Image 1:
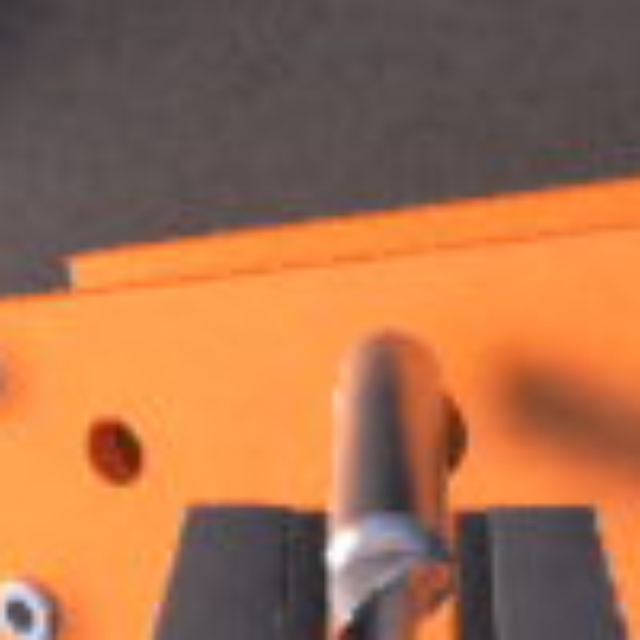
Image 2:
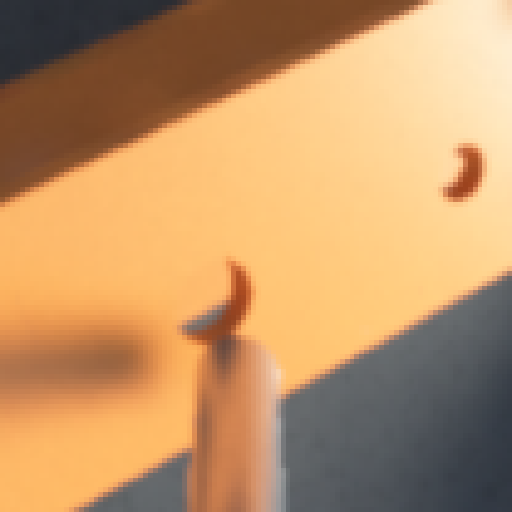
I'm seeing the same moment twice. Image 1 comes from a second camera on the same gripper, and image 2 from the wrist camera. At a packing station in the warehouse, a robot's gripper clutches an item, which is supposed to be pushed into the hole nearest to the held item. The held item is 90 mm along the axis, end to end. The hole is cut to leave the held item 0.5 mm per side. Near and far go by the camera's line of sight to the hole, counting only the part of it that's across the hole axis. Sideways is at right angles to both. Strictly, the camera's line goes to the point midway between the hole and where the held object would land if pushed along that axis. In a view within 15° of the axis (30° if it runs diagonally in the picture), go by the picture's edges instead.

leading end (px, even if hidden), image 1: (390, 376)
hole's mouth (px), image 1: (417, 429)
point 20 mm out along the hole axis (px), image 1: (280, 504)
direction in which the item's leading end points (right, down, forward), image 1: [0.00, -0.35, 0.94]
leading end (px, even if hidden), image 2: (236, 369)
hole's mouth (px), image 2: (214, 301)
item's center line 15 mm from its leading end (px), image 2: (236, 434)
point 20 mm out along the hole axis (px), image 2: (324, 370)
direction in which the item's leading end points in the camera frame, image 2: [0.00, -0.42, 0.91]
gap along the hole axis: 4.4 mm
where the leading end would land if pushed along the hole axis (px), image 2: (213, 354)
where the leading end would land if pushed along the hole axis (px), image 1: (419, 361)

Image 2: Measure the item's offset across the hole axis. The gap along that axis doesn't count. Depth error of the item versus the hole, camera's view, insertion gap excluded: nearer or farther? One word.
farther

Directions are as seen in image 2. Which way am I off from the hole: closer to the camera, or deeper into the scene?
Deeper into the scene.

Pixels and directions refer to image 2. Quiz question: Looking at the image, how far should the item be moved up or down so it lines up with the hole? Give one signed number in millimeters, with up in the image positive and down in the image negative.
+4.6 mm

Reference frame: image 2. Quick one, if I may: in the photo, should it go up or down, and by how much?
Up, 4.6 mm

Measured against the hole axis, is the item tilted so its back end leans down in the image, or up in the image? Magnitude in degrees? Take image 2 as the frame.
19° down

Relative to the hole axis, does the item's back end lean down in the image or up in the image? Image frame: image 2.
down

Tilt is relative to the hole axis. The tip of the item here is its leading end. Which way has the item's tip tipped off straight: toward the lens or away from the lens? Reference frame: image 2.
Away from the lens, by 26°.

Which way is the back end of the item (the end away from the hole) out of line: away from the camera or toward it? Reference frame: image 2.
Toward it

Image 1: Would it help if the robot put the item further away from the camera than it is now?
Yes

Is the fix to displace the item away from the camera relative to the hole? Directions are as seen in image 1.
Yes
